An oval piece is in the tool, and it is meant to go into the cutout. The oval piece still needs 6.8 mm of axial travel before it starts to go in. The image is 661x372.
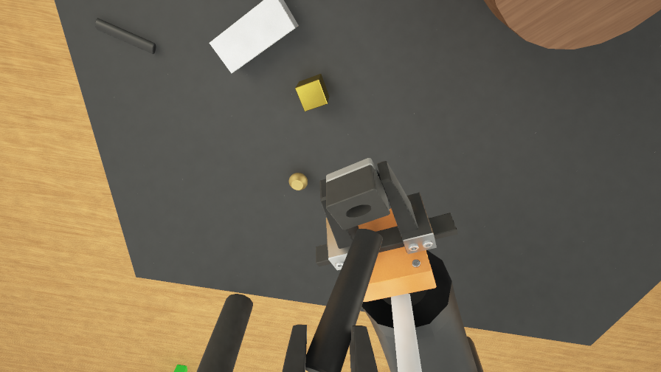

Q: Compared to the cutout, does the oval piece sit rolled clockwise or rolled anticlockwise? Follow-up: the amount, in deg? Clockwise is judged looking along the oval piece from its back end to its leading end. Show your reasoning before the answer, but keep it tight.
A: Across its leading end, its midline runs from [358, 230] to [381, 237]
Matched to the cutout, that would run from [359, 234] to [380, 233]
So it's rolled about 30° clockwise
Answer: clockwise, 30 degrees

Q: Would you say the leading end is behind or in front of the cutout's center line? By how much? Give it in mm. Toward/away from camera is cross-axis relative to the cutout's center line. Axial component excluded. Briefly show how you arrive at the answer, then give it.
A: Leading end at [370, 233], cutout at [358, 211]
Gap along the axis ≈ 6.8 mm
Pushed straight in, it lands at [368, 222]
Its miss has a component of 12.7 px away from the viewer
Scale that way ≈ 1.39 px/mm
Offset = 12.7 / 1.39 = 9.1 mm
Answer: behind, 9.1 mm

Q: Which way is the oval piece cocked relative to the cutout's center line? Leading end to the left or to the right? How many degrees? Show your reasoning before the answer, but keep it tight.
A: Leading end at [370, 233]
50 mm back along its center line: [333, 334]
If it were straight, that would be at [385, 345]
The difference has a component of 49.8 px to the left
At about 2.8 px/mm, that's 49.8 / 2.8 = 17.8 mm
Its back end leans asin(17.8 / 50) = 21° that way, so its leading end points to the right
Answer: right, 21 degrees

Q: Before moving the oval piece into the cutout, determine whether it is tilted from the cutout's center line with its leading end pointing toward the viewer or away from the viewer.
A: away

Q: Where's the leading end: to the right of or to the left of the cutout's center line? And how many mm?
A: right, 4.1 mm

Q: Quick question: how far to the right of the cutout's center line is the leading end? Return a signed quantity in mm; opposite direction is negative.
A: 4.1

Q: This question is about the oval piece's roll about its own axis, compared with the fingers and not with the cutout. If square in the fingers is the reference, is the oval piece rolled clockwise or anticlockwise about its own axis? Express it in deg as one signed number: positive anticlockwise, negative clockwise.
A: 1
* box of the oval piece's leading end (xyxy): [358, 228, 381, 238]
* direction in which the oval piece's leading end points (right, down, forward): [0.36, -0.62, 0.70]
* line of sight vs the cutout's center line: 47 degrees
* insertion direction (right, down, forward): [-0.01, -0.68, 0.73]
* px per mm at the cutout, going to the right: 2.1
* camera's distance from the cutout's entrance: 14.7 cm
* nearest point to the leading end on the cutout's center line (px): [359, 222]
